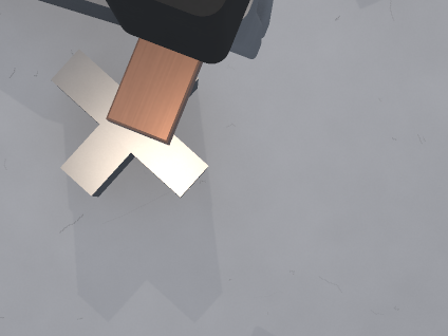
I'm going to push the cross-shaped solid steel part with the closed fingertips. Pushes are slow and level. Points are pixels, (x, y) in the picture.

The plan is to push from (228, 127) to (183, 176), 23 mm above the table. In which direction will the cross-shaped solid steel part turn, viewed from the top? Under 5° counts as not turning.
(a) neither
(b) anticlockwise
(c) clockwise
c
